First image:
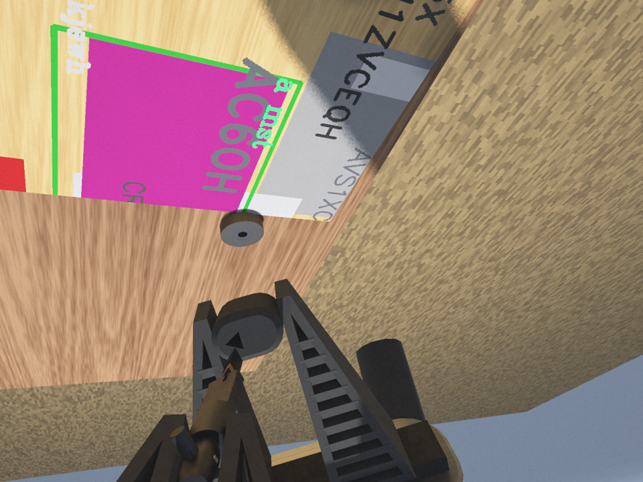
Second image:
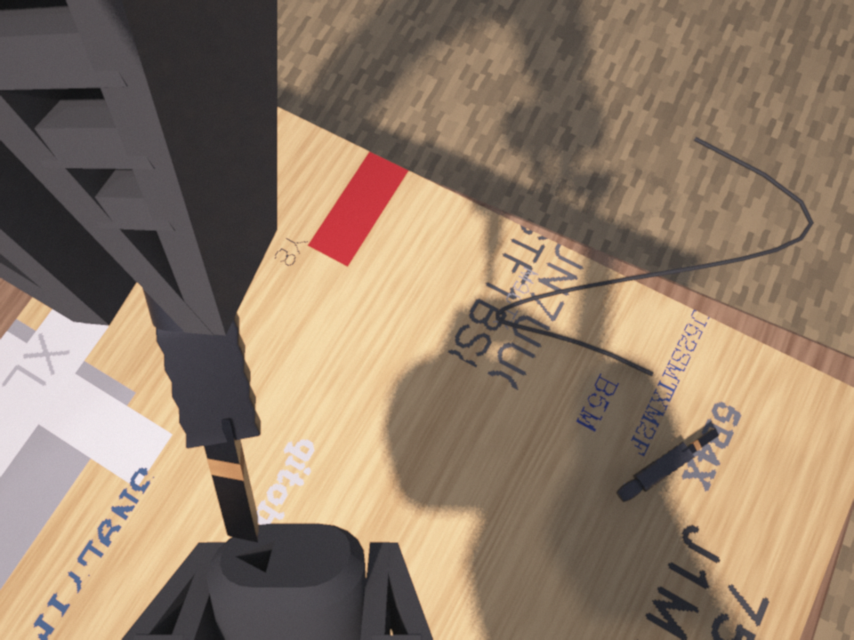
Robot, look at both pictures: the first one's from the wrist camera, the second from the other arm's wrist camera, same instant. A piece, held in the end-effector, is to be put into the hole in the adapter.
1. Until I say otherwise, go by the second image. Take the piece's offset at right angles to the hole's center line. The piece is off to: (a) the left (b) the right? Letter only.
a

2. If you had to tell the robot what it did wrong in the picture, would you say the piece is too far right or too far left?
I'd say it's too far left.

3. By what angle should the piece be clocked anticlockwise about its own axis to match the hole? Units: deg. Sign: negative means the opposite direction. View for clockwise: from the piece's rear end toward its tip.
-12.6

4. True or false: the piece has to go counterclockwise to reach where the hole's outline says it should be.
False.

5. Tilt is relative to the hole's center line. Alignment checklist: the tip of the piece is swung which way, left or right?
right

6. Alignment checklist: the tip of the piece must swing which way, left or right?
left

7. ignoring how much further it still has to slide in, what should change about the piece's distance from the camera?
make it farther

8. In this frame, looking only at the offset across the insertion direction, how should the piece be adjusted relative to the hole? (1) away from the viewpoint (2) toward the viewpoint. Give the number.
1
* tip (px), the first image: (235, 356)
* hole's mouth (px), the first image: (235, 341)
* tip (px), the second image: (248, 532)
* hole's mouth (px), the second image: (258, 556)
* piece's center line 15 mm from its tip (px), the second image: (223, 431)
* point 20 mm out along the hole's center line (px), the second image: (238, 427)
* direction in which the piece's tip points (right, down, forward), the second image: [0.05, 0.89, 0.45]
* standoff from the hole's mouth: 6 mm
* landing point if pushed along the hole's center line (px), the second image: (253, 567)
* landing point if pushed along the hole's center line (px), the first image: (236, 347)

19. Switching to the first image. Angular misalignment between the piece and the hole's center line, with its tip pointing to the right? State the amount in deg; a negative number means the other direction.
2.6

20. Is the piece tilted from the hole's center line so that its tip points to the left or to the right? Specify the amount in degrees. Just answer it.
2.6° right
